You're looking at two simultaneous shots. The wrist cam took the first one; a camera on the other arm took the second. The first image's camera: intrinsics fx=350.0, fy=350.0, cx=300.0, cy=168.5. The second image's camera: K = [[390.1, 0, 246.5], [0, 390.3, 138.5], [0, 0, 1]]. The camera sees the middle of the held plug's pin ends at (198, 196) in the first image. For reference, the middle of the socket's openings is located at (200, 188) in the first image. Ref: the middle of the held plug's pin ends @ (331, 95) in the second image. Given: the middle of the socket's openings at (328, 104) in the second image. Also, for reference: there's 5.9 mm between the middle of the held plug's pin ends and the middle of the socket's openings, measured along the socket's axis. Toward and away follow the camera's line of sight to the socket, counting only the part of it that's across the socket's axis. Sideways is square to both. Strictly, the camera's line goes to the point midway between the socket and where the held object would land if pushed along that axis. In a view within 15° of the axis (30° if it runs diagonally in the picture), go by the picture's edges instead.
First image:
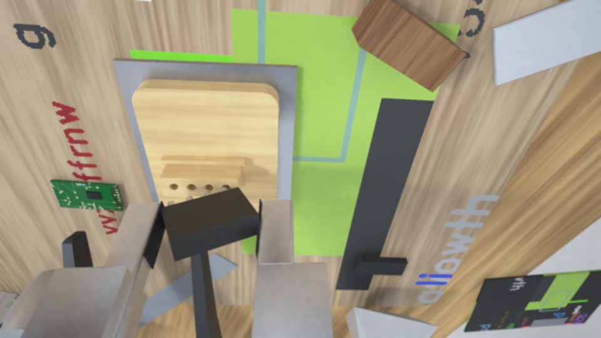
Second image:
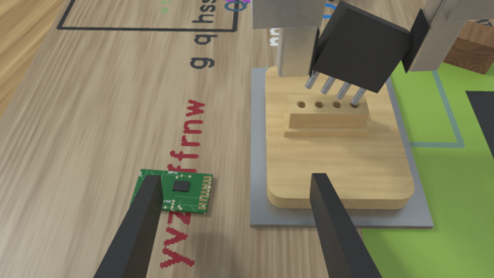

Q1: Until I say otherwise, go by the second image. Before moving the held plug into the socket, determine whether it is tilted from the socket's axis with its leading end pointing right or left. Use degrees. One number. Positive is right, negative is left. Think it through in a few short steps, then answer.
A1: Leading end at (331, 95)
30 mm back along its center line: (369, 34)
If it were straight, that would be at (343, 40)
The difference has a component of 23.9 px right
At about 2.61 px/mm, that's 23.9 / 2.61 = 9.2 mm
Its tail end leans asin(9.2 / 30) = 18° that way, so its leading end points left
=> -18

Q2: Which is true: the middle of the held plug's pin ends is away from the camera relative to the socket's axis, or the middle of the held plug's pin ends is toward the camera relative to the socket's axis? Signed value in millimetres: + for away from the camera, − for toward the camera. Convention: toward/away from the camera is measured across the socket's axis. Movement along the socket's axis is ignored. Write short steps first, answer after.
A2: The second image: leading end at (331, 95), socket at (328, 104)
The first image: leading end at (198, 196), socket at (200, 188)
Let g be the gap along the axis, d the offset away from the second image's camera, and s the offset to the right in the second image
s ≈ 0.2 mm
In the second image it looks 4.1 mm out along the axis: 0.69 g + 0.73 d = 4.1
In the first image it looks 4.0 mm out along the axis: 0.69 g - 0.72 d - 0.03 s = 4.0
Solving: g = 5.9 mm, d = 0.1 mm
=> 0.1

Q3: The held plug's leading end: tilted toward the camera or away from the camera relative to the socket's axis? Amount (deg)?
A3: 23 degrees toward
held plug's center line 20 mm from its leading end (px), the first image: (208, 216)
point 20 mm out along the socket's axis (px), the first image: (191, 219)
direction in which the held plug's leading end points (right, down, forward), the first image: [-0.44, -0.34, 0.83]
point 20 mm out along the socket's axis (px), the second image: (336, 71)
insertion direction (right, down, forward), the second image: [0.01, 0.61, 0.80]
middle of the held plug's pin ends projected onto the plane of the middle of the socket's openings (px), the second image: (329, 104)
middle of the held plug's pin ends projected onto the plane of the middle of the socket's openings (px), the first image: (201, 188)

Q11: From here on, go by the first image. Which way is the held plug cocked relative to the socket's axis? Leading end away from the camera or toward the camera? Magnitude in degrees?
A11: 24 degrees away

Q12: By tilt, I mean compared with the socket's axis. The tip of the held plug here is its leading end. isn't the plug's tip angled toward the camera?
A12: no
